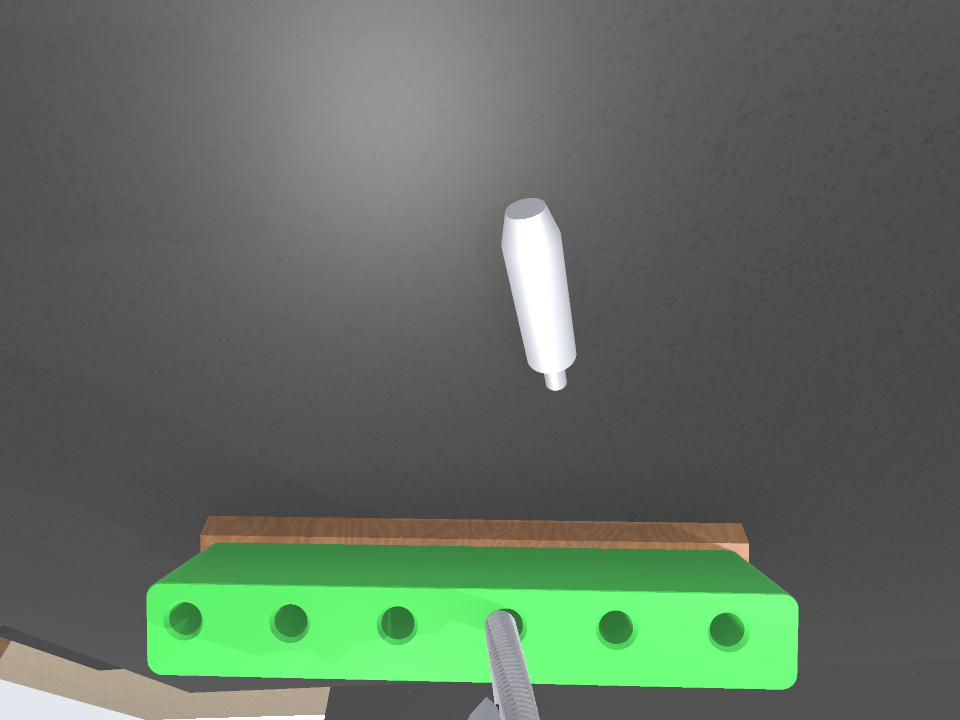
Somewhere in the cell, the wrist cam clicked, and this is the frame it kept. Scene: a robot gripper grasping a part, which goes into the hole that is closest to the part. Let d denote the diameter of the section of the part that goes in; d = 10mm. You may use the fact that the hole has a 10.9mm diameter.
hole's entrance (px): [506, 627]
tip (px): [500, 625]
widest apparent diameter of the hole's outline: 34 px
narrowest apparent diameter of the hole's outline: 33 px
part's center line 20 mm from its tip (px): [508, 666]
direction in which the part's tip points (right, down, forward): [-0.05, -0.05, 1.00]
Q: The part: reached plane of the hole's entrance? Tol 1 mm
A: no
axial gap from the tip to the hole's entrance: 3.5 mm
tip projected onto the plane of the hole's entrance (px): [499, 619]
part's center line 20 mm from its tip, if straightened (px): [501, 664]
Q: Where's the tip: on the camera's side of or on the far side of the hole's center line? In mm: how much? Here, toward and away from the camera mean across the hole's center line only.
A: 2.6 mm to the camera's side
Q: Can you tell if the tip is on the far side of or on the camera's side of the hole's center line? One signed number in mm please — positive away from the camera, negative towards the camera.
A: -2.6
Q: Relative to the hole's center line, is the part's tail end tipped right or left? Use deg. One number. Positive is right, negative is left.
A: +5
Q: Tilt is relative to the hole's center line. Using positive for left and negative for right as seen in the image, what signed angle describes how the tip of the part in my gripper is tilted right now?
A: 5°
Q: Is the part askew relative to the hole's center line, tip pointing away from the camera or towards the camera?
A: towards
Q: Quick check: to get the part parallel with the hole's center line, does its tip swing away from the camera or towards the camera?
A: away
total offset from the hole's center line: 3.3 mm
